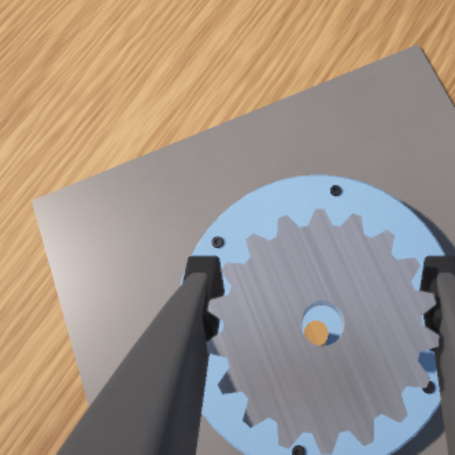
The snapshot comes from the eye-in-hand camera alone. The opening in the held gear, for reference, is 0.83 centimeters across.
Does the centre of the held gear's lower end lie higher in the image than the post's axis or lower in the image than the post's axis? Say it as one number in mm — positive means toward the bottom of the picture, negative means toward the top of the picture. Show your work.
Leading end at (321, 326), post at (316, 333)
Gap along the axis ≈ 73.4 mm
Pushed straight on, it lands at (321, 340)
Its miss has a component of 6.9 px toward the bottom of the picture
Scale that way ≈ 3.3 px/mm
Offset = 6.9 / 3.3 = 2.1 mm
So: 2.1
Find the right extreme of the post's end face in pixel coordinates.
(328, 333)
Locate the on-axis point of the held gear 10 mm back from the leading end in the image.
(322, 323)
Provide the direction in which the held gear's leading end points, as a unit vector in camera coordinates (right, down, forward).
[-0.02, 0.37, 0.93]
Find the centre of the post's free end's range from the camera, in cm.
20.5 cm
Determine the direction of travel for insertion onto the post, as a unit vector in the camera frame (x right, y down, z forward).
[0.00, 0.37, 0.93]
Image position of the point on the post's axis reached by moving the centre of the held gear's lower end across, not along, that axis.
(312, 315)
